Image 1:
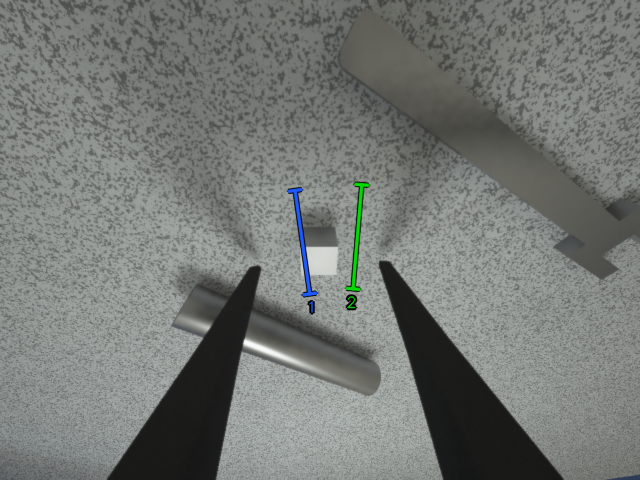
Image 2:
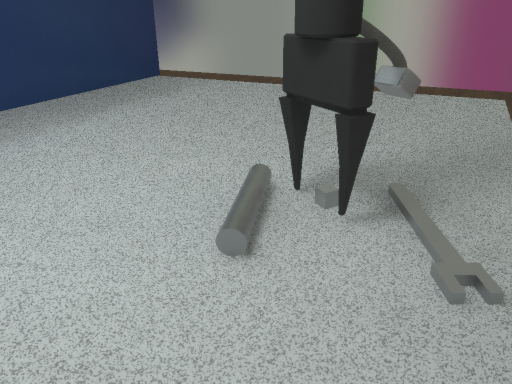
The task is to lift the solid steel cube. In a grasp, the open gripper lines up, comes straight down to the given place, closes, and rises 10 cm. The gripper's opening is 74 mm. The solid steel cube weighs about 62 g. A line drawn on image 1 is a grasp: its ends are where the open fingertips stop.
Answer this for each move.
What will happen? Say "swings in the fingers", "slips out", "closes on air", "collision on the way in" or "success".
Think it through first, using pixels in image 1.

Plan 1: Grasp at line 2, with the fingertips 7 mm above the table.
Open fingertips: (361, 184) and (353, 288)
Way in: clear.
Between the pads: nothing. They close 10 mm to the side of it.
Answer: closes on air
